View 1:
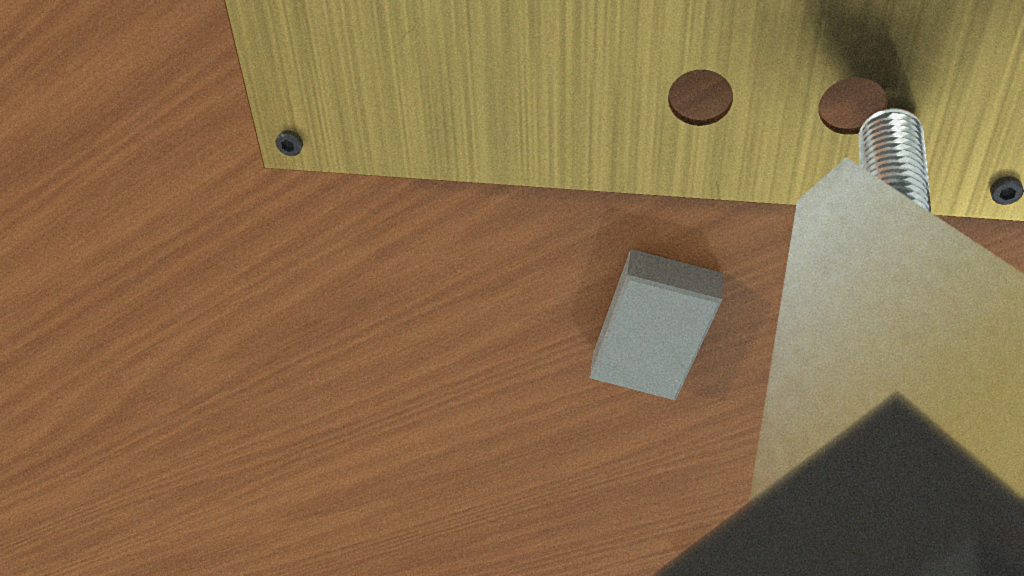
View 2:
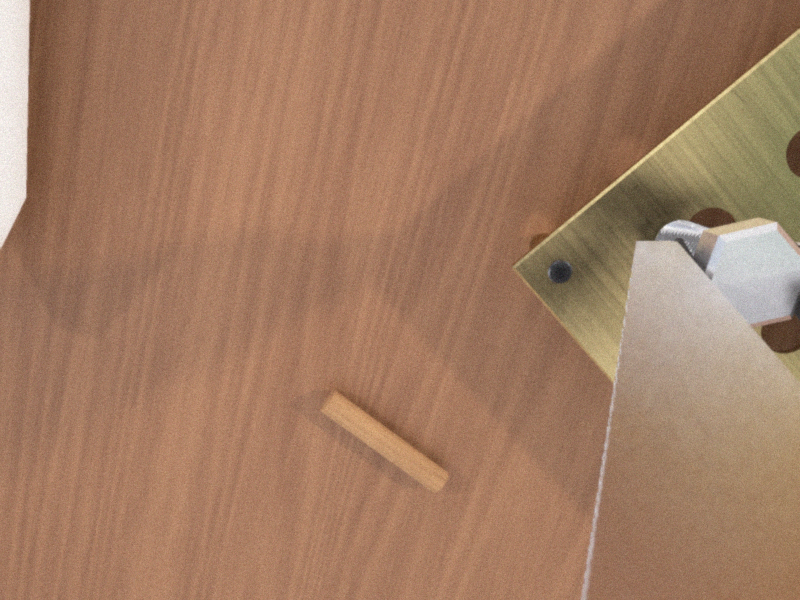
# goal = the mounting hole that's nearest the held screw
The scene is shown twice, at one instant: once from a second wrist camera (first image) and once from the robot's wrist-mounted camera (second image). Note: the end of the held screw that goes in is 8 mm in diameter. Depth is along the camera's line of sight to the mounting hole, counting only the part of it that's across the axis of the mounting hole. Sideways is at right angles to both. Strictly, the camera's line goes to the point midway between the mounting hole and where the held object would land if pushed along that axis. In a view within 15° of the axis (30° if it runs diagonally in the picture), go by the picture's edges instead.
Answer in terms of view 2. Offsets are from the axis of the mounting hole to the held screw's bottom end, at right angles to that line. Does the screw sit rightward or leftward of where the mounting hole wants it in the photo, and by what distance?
Leftward, 5.5 mm
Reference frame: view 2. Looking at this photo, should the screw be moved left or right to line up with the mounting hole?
It should be moved right.
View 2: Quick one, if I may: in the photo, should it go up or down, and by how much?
Up, 1.5 mm
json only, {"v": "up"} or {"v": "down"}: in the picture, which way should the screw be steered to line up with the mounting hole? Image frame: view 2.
{"v": "up"}
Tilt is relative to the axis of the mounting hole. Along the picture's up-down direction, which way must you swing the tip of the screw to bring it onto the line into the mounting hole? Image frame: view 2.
Upward
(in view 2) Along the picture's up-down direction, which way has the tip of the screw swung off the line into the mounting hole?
Downward
